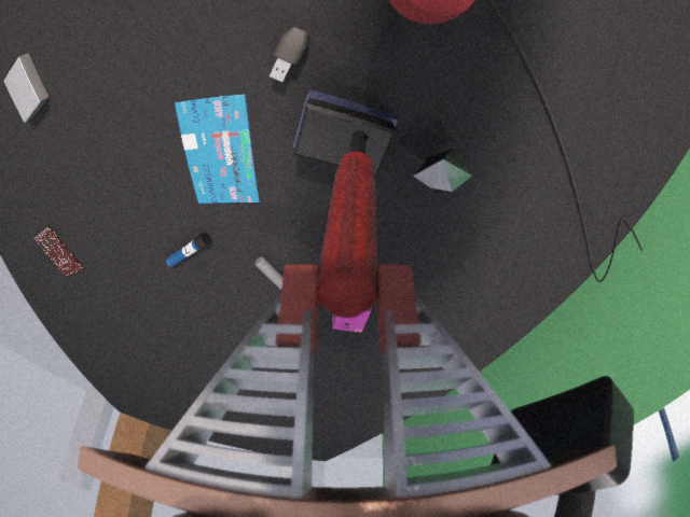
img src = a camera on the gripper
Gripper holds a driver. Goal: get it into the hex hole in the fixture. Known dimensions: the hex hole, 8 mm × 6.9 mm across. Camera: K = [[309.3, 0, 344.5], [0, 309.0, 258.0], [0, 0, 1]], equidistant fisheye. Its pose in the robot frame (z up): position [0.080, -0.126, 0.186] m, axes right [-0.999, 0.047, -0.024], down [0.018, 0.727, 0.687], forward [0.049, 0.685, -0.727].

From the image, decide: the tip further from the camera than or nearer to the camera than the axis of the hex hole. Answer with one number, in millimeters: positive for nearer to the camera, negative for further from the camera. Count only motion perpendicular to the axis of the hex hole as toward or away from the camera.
5.3

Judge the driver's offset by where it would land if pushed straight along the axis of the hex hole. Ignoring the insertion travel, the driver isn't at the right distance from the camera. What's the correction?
Move it farther from the camera.

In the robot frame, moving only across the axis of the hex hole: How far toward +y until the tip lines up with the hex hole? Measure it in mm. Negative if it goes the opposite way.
5.2

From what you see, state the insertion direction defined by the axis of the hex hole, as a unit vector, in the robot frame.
[0.00, 0.00, -1.00]

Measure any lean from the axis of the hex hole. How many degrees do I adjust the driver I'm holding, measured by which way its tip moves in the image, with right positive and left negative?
-2°

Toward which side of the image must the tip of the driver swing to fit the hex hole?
Left

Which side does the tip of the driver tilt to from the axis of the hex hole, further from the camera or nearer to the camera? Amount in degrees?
Nearer, 1 deg

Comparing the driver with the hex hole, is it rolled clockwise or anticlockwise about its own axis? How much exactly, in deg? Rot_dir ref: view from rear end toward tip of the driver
Anticlockwise, 17 deg

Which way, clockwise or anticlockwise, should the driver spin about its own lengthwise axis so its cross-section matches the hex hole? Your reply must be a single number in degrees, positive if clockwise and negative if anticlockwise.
17

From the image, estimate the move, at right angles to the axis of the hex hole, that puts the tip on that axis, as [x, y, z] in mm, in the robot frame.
[-1.0, 5.2, 0.0]
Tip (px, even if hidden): (358, 136)
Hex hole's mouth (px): (360, 138)
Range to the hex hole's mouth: 16.6 cm
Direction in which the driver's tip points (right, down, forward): [0.06, -0.70, 0.71]
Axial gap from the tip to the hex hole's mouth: 10.8 mm
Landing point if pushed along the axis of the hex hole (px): (358, 128)
